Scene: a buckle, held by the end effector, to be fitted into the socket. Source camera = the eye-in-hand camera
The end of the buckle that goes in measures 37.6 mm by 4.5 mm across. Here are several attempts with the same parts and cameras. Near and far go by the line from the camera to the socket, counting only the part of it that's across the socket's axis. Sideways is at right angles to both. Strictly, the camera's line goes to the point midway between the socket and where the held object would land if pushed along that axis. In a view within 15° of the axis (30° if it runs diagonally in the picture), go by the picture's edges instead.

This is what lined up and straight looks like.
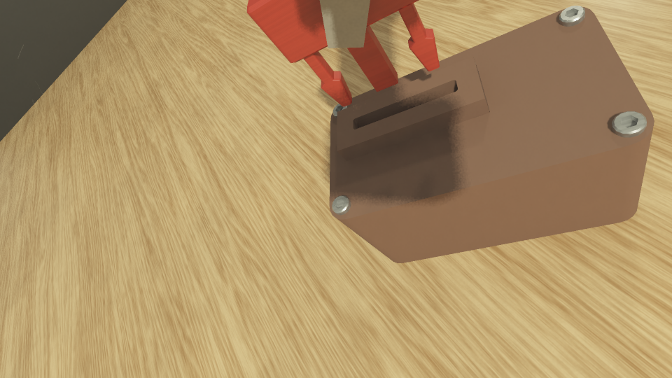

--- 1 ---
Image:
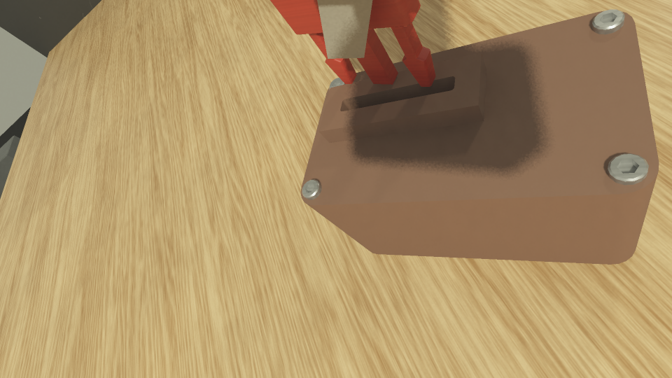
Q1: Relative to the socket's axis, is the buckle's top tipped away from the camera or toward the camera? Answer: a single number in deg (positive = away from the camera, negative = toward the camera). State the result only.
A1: 0
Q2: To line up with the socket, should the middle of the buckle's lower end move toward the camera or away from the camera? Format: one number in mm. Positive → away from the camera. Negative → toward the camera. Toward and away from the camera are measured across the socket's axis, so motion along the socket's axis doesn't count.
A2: -7.8
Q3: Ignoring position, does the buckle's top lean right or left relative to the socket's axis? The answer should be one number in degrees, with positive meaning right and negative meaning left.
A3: 0
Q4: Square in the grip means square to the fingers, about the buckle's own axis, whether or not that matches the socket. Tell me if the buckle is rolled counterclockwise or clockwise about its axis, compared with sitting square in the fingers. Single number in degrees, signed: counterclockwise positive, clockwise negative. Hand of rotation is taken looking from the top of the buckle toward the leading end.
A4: -30

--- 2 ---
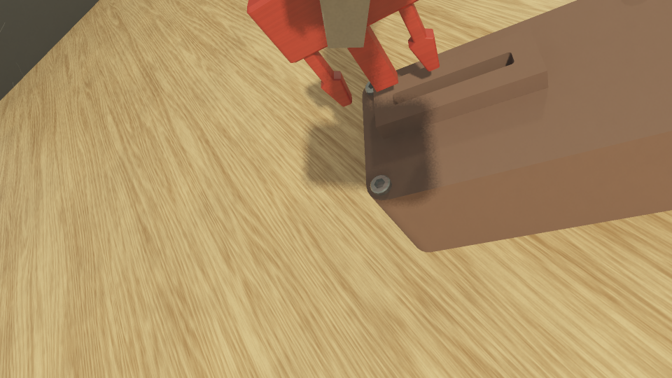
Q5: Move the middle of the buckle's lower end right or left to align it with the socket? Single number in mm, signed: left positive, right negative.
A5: -17.7
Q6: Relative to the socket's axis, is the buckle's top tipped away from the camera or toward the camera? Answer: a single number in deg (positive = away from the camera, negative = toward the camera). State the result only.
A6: +1
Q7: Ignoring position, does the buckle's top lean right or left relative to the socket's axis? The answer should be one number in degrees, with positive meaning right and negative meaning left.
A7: -3
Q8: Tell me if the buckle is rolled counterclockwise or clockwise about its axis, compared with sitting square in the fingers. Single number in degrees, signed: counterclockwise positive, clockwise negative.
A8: 0

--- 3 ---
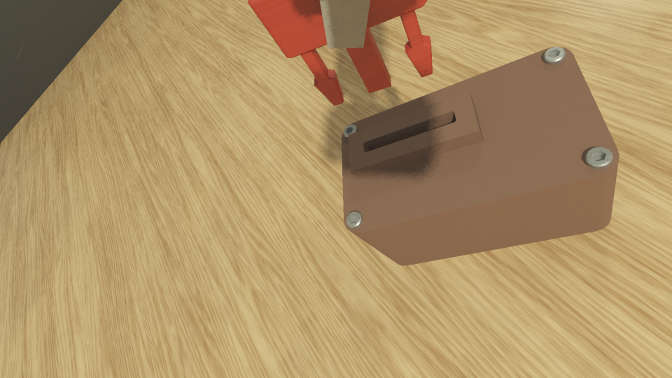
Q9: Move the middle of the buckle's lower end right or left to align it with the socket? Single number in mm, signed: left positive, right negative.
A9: +1.6
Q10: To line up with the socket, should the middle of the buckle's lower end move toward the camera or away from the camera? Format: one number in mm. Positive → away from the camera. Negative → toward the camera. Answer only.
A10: +2.9
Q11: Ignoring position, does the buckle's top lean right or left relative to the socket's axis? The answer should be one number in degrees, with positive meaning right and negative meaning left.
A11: +6
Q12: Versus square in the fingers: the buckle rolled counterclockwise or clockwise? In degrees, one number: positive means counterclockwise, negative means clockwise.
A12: 0

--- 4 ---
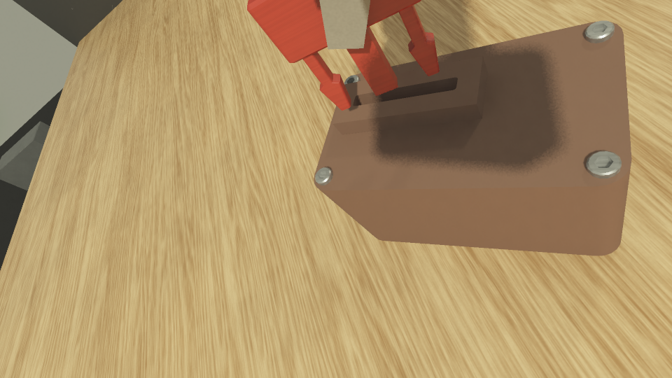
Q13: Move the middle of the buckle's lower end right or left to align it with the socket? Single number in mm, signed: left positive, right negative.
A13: -3.1
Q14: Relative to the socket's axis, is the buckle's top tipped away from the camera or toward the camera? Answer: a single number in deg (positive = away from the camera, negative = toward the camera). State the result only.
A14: +2
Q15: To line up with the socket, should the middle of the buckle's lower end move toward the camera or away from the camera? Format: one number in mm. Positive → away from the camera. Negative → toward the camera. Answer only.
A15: +4.8
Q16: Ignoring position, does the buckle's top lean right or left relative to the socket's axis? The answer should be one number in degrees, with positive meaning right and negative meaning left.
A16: +1
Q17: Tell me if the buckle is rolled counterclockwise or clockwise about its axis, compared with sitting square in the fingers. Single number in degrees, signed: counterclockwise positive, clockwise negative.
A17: 0

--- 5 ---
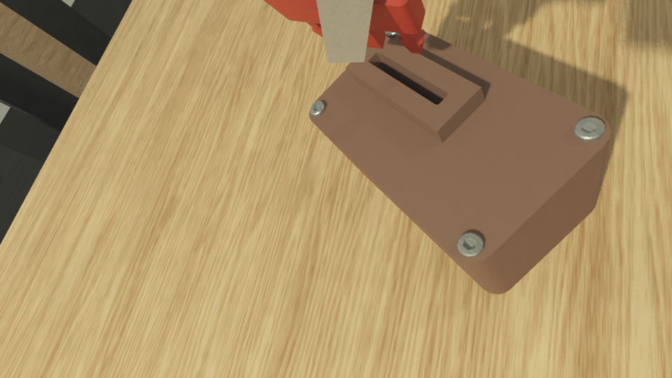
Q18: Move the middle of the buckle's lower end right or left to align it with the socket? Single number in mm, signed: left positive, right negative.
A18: -3.3
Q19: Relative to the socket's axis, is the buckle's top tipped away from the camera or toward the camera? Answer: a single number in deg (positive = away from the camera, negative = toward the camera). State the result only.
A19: -27
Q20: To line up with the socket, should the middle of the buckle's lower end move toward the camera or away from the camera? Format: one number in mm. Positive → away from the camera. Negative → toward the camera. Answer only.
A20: -9.7
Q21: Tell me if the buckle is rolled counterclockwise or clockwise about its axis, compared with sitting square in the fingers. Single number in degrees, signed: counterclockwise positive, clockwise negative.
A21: -27

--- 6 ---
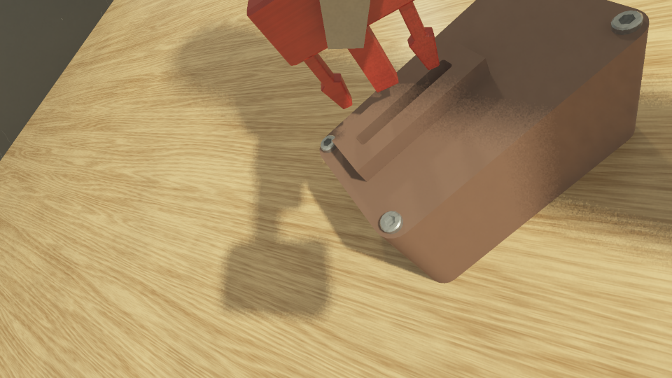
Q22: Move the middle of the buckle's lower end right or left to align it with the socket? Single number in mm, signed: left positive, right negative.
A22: -0.9
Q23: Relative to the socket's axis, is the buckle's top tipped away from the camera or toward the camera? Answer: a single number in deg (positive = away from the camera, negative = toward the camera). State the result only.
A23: 0
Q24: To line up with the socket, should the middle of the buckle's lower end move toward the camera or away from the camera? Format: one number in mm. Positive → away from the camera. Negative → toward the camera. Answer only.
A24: -4.0
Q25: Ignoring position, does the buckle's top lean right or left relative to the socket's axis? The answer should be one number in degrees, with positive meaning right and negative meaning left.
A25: 0
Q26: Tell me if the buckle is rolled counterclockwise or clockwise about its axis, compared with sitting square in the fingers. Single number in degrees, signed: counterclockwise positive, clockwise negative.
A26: +3

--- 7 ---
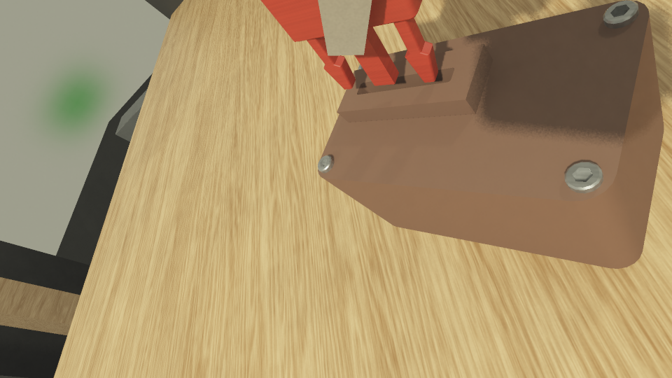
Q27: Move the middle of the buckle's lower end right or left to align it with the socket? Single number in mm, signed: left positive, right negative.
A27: -2.7
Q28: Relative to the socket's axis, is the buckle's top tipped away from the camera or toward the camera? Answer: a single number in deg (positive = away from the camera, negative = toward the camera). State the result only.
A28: -5
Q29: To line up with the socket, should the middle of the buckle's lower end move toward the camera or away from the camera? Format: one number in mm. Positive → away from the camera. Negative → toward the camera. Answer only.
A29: +0.7
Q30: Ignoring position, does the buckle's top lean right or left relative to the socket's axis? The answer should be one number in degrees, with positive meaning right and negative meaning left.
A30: +7
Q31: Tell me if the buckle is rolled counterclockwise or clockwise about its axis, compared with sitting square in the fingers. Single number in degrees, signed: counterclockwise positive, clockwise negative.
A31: -23
